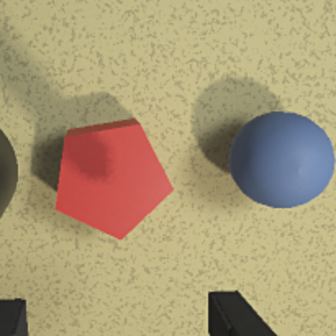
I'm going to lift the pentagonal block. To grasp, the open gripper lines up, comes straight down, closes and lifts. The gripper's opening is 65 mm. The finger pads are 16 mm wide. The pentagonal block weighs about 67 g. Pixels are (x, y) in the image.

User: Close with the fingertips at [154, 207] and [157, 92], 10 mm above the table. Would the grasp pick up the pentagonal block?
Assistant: No.
